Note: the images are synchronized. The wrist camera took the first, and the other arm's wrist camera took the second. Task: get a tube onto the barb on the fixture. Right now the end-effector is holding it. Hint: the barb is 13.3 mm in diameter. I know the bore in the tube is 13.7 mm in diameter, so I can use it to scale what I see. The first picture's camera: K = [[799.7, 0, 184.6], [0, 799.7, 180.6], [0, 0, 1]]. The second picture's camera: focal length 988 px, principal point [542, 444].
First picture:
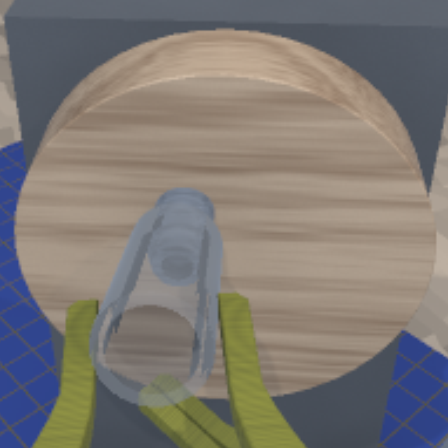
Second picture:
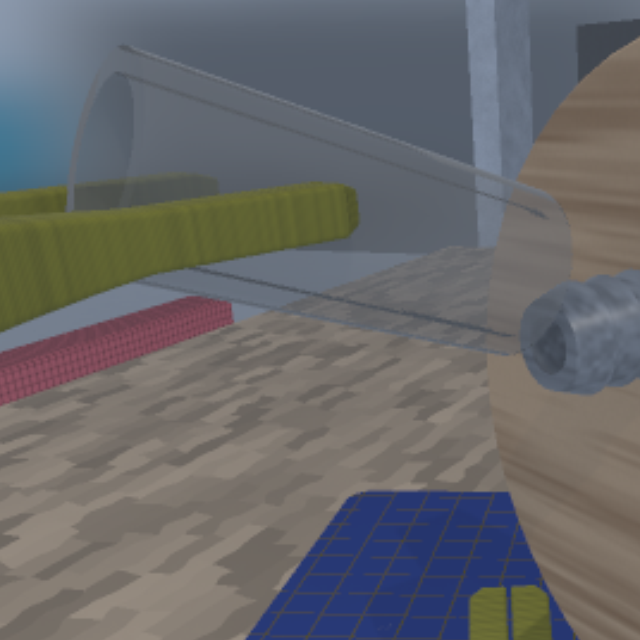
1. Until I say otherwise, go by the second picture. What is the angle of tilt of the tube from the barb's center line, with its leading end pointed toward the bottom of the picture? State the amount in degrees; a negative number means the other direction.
19
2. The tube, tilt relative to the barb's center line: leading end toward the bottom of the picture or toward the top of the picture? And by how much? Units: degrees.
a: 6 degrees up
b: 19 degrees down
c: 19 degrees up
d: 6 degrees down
b
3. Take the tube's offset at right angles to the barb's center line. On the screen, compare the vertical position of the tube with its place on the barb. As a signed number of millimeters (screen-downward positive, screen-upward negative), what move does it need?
+8.3 mm
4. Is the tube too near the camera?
Yes
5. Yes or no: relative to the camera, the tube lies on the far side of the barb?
No
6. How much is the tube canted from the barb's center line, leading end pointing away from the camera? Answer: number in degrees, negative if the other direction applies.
6
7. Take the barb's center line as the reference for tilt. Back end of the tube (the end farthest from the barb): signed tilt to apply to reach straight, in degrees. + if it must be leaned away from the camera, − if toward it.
6°
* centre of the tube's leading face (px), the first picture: [176, 246]
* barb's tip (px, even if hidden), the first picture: [177, 267]
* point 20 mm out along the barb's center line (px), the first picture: [167, 340]
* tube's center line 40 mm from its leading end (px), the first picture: [153, 342]
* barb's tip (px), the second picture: [547, 345]
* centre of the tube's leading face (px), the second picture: [516, 273]
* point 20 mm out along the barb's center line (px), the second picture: [390, 381]
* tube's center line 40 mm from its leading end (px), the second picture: [131, 168]
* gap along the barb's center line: 4.0 mm
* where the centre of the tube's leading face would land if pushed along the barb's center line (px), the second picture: [546, 267]
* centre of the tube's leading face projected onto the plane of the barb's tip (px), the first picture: [178, 233]
